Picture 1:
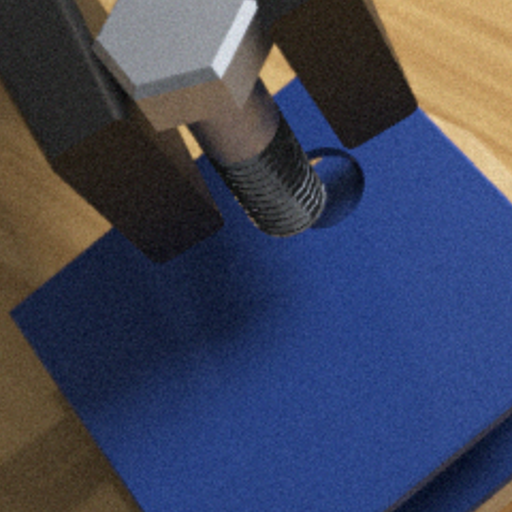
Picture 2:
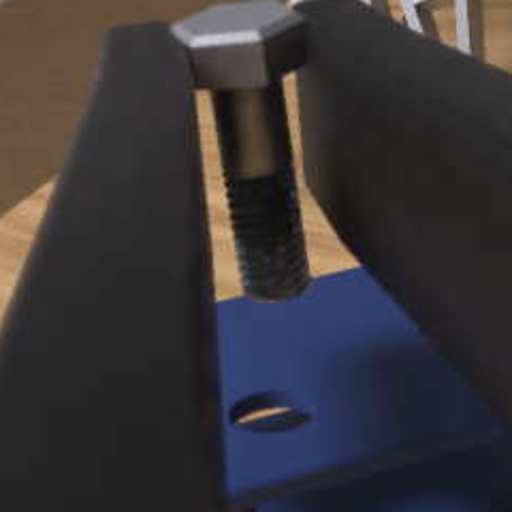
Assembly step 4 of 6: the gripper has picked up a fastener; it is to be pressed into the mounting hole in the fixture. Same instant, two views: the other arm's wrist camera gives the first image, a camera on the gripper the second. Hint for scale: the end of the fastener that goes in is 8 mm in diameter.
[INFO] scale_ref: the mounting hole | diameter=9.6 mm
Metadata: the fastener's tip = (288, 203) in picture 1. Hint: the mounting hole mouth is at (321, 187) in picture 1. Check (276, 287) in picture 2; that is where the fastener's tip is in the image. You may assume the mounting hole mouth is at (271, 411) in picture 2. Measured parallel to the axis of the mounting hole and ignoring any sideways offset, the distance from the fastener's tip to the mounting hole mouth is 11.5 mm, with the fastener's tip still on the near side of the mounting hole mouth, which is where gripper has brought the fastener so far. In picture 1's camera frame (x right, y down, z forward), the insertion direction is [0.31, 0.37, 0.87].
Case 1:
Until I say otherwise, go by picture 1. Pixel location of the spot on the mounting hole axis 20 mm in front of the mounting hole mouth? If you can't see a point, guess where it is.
(263, 99)
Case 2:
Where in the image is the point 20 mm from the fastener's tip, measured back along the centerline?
(219, 95)
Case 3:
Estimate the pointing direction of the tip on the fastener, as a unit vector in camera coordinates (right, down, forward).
[0.32, 0.43, 0.84]
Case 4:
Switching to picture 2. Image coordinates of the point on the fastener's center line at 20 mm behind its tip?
(251, 119)
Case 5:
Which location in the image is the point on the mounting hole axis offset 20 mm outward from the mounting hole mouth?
(248, 240)
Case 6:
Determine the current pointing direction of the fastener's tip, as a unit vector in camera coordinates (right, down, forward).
[0.18, 0.93, 0.33]
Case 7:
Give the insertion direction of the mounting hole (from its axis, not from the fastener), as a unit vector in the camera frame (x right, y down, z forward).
[0.16, 0.95, 0.27]
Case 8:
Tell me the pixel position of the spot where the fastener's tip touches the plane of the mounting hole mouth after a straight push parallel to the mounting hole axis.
(289, 381)
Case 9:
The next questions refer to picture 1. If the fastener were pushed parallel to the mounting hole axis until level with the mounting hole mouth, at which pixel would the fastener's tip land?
(320, 248)
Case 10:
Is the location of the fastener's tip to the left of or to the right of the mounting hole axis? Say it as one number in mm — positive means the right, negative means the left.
-0.2
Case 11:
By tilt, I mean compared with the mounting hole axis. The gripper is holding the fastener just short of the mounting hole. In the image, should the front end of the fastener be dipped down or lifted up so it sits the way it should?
up
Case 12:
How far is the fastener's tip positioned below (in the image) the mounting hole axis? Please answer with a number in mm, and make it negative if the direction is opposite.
+7.0
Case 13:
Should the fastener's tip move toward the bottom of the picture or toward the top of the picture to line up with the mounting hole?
up
